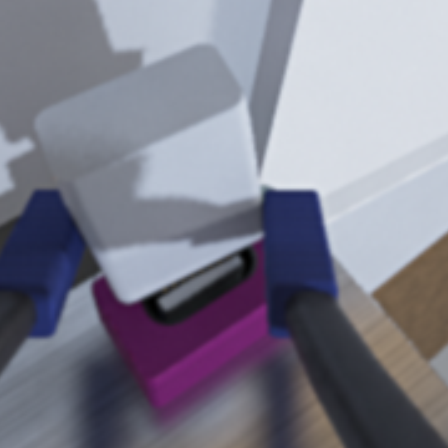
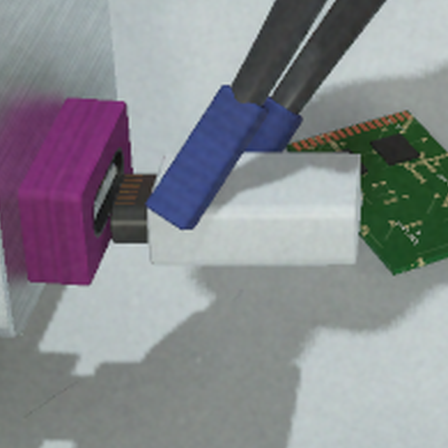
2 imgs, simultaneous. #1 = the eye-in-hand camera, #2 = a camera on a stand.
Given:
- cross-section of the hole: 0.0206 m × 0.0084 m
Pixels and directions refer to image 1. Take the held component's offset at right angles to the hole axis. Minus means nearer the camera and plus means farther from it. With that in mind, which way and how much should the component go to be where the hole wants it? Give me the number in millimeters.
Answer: -3.2 mm
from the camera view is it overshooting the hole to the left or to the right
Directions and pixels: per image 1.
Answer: to the left
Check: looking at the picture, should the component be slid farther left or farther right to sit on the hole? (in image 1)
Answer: Farther right
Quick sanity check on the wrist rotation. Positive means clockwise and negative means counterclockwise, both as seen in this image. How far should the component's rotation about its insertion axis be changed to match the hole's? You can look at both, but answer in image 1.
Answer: -9.2°
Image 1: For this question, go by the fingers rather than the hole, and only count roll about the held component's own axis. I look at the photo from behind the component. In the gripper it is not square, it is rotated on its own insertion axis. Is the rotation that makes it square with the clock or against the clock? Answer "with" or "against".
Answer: with
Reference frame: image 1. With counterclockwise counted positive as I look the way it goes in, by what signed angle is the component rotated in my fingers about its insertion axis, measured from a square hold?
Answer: 25.9°
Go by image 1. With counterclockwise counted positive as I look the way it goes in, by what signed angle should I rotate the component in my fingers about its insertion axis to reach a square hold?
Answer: -25.9°
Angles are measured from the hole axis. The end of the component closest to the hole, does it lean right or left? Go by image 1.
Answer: It leans right.
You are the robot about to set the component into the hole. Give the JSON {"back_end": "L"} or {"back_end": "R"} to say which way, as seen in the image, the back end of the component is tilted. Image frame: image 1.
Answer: {"back_end": "L"}
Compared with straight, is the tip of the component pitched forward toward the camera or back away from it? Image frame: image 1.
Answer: The tip is pitched back away from the camera.
